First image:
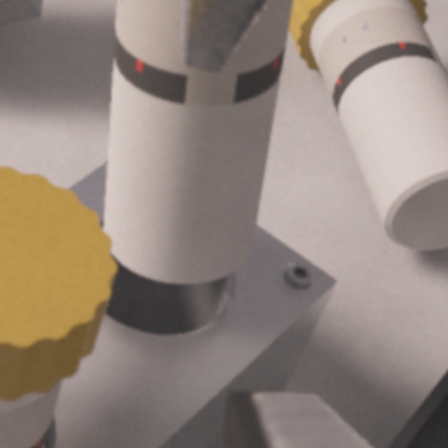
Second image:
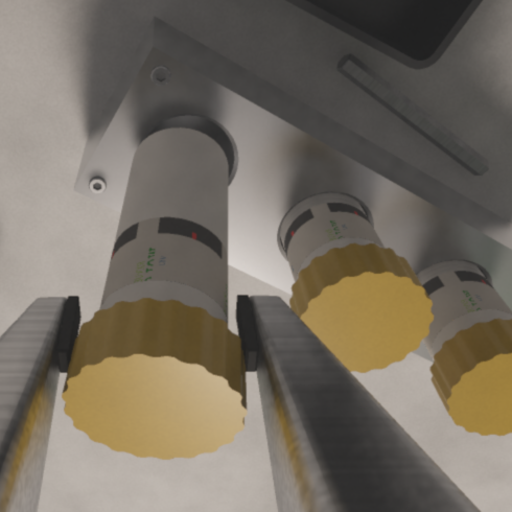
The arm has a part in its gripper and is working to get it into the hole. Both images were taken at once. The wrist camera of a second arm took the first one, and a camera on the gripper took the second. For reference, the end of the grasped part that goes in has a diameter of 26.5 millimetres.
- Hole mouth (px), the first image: (155, 271)
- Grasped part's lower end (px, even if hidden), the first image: (177, 237)
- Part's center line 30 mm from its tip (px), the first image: (193, 99)
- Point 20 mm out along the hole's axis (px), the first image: (180, 195)
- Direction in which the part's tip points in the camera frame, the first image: [0.02, 0.76, 0.65]
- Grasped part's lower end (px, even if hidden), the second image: (180, 167)
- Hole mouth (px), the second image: (187, 162)
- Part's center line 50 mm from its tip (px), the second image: (165, 301)
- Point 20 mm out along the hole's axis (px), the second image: (189, 195)
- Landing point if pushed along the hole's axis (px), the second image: (179, 155)
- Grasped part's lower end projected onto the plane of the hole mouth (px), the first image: (168, 265)

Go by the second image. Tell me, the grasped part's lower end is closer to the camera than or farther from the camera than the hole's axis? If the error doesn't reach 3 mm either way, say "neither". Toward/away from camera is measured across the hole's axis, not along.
neither

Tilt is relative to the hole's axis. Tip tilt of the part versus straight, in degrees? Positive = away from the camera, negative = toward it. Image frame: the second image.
-8°

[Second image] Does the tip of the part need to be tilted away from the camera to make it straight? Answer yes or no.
yes

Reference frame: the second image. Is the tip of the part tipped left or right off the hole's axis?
Right

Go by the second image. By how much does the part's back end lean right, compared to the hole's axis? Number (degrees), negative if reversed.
-6

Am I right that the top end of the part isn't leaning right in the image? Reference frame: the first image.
Yes

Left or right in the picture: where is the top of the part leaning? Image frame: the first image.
Left
